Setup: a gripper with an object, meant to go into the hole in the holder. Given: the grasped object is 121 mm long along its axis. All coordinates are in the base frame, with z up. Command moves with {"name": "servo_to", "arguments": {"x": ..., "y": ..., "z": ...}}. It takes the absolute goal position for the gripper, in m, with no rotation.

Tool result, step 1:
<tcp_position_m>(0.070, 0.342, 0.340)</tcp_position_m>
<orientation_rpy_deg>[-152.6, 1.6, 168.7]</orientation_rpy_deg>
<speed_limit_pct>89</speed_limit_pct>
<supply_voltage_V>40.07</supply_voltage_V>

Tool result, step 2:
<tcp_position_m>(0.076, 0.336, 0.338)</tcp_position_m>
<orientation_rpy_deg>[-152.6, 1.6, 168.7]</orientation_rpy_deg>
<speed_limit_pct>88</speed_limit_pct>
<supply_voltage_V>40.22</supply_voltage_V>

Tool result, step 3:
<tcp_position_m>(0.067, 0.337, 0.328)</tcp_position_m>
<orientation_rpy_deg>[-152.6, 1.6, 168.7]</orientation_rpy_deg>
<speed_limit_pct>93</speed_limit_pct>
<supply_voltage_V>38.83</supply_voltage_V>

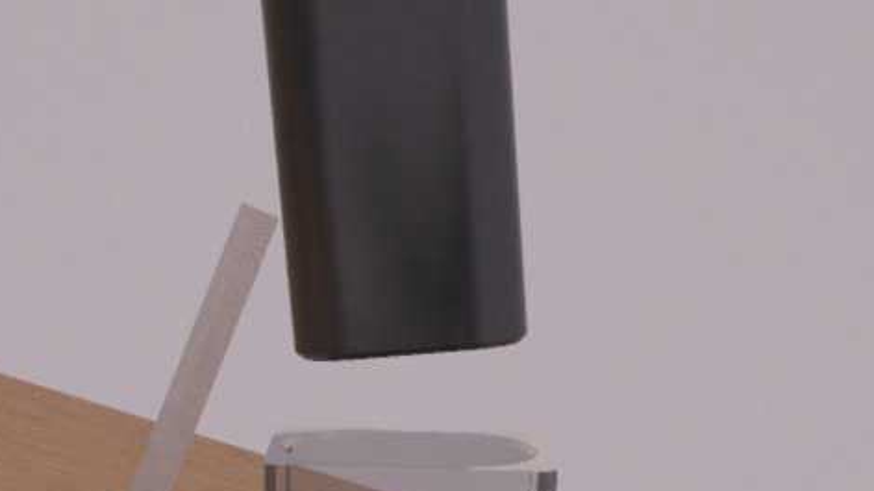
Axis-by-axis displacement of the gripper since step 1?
(-0.003, -0.005, -0.012)
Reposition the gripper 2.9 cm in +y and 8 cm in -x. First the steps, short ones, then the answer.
Now at (0.067, 0.337, 0.328)
Move by (-0.080, 0.029, 0.000)
x: 0.067 - 0.080 = -0.013
y: 0.337 + 0.029 = 0.366
z: 0.328 + 0.000 = 0.328
Final answer: {"name": "servo_to", "arguments": {"x": -0.013, "y": 0.366, "z": 0.328}}
